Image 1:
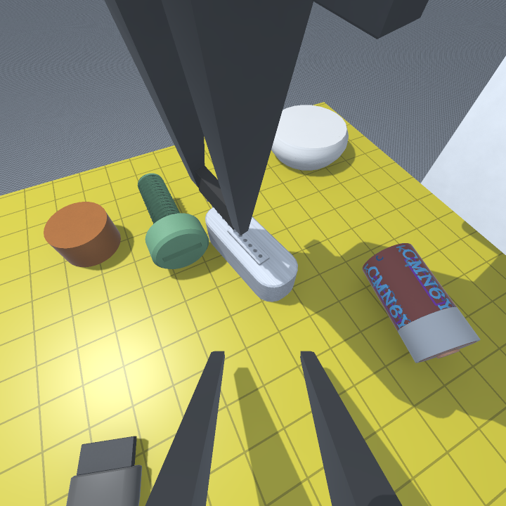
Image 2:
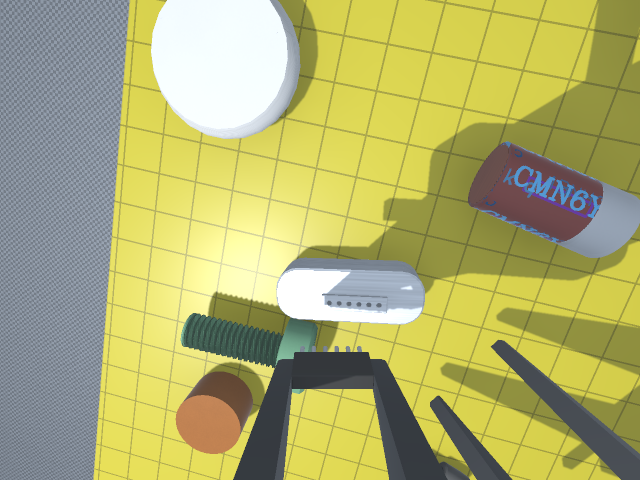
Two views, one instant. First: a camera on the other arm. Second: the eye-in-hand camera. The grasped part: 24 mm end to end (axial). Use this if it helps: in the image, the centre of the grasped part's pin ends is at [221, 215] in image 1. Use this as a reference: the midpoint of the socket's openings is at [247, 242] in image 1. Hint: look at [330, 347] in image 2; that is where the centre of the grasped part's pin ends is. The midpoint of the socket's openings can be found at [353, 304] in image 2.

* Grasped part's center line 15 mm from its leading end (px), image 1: [219, 198]
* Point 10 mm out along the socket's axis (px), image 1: [247, 233]
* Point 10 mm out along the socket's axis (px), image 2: [353, 312]
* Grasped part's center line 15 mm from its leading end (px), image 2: [332, 368]
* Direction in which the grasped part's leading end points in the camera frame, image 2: [0.00, -0.26, 0.97]
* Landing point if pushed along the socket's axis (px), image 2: [334, 322]
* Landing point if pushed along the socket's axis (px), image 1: [225, 241]
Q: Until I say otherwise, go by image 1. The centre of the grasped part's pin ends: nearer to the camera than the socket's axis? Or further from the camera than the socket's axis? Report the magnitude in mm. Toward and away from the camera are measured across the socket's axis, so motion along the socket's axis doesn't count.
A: 2 mm further
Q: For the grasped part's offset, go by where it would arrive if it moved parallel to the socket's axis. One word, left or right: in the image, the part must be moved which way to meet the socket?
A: right
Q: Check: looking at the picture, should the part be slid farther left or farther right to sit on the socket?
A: Farther right
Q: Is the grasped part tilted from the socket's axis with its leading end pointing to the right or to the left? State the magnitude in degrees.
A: 1 degree left
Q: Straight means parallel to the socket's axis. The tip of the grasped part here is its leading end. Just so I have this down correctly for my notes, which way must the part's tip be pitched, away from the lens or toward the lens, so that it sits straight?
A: Toward
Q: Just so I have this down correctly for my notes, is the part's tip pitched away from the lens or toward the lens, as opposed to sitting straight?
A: Away
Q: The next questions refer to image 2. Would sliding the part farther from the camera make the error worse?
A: Yes
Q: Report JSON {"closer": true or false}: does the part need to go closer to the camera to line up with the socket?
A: {"closer": true}
